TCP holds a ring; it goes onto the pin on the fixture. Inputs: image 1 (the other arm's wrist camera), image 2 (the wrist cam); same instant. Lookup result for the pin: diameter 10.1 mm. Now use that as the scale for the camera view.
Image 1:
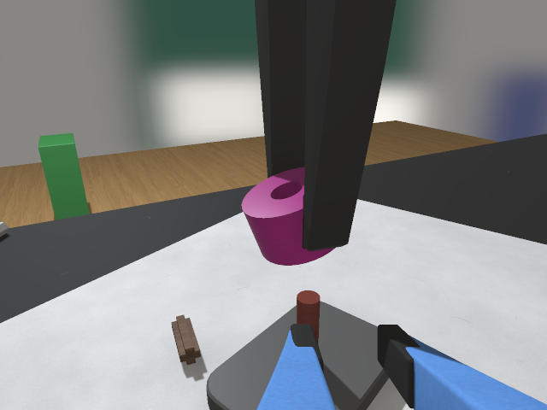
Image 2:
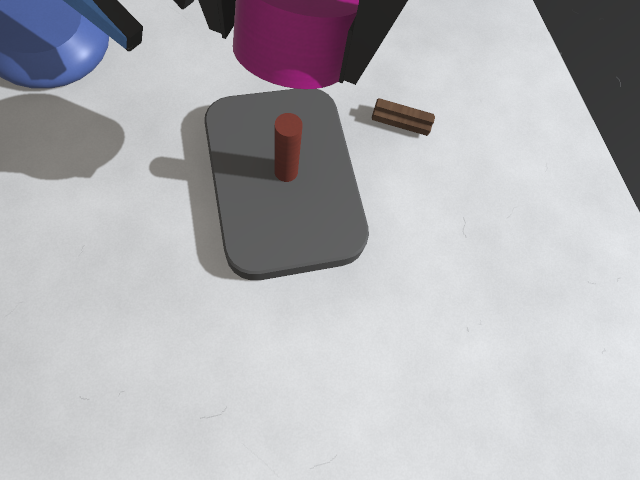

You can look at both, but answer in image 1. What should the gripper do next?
Tilt the ring's top 18° right and 8° away from the camera, pivoting on its bottom. Move the ring 3 mm right and 3 mm away from the camera. Then guide it straight on.
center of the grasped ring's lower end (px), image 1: [303, 236]
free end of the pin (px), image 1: [308, 297]
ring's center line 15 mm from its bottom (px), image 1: [291, 204]
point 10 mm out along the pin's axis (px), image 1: [309, 277]
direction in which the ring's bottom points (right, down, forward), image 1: [0.33, 0.83, 0.45]
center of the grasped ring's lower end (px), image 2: [291, 55]
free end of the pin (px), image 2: [288, 124]
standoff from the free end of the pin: 31 mm
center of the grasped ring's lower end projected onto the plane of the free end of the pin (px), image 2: [288, 115]
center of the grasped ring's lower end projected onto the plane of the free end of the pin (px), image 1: [301, 300]
